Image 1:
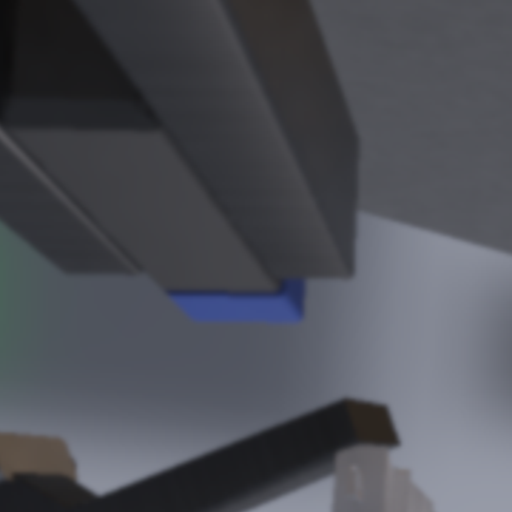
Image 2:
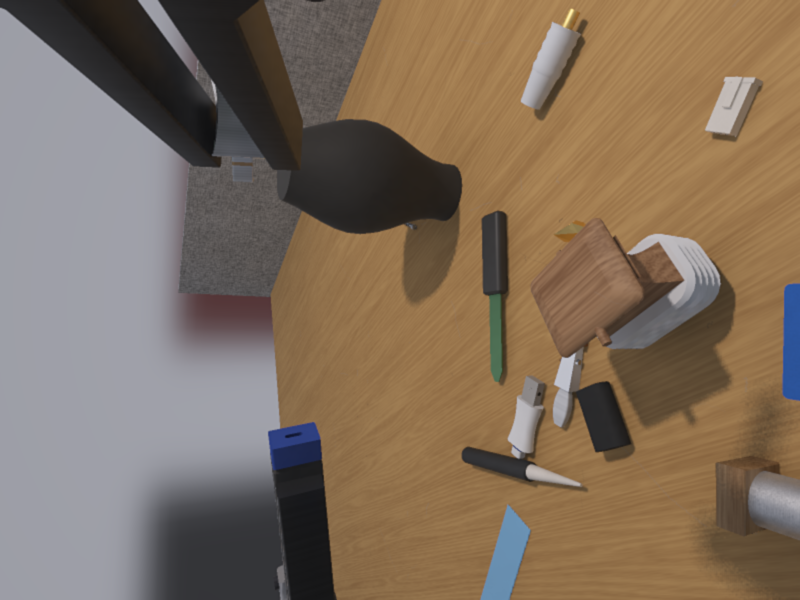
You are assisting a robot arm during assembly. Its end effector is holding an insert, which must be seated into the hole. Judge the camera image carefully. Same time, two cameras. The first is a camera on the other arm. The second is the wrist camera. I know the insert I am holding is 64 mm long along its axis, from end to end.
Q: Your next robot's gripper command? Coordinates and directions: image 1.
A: Tilt the insert's back end 3.7 degrees down in the image, pivoting on its tip. Twist it 4.0 degrees clockwise, as seen from its back end. Shift the insert 5.3 mm right and 5.7 mm up in the image. Then guide it straight in.
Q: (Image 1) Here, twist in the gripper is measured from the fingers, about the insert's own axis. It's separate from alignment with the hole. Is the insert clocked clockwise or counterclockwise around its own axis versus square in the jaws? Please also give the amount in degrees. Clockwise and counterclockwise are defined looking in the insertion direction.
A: counterclockwise, 23.5 degrees
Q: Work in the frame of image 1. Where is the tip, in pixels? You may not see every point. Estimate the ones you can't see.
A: (351, 481)
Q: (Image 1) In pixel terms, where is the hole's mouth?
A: (249, 249)
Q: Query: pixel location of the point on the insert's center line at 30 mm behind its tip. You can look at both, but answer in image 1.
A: (390, 510)
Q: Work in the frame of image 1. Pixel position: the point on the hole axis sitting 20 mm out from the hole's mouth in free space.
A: (304, 324)
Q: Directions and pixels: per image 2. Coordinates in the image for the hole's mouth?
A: (293, 435)
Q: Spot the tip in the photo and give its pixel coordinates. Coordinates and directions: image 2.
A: (243, 181)
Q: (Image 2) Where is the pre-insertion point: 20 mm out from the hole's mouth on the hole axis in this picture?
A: (287, 369)
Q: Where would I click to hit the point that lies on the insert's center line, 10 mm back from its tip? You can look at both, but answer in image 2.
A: (241, 135)
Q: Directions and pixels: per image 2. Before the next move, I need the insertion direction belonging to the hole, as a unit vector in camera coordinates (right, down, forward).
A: [0.02, 0.96, 0.27]
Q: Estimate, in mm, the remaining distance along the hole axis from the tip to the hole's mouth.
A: 69.1 mm
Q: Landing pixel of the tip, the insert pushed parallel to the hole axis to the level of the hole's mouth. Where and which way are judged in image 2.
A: (274, 449)
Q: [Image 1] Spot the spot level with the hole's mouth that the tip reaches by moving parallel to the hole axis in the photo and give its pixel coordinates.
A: (186, 310)
